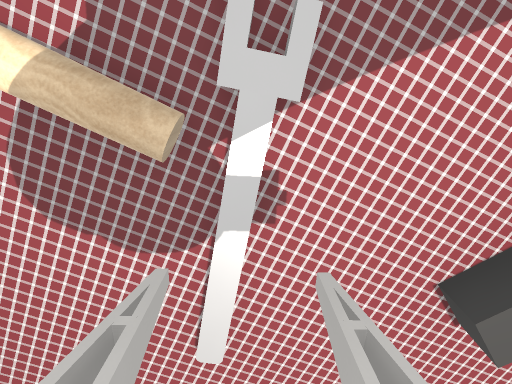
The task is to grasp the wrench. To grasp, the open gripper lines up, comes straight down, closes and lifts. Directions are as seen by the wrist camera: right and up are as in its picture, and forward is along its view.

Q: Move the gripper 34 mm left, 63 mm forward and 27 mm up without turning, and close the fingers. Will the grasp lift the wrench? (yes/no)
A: no

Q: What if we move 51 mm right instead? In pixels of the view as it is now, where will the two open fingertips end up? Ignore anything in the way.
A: (304, 276) and (449, 279)

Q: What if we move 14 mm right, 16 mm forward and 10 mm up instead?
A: (211, 242) and (340, 245)

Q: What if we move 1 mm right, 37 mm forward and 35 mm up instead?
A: (193, 185) and (304, 189)
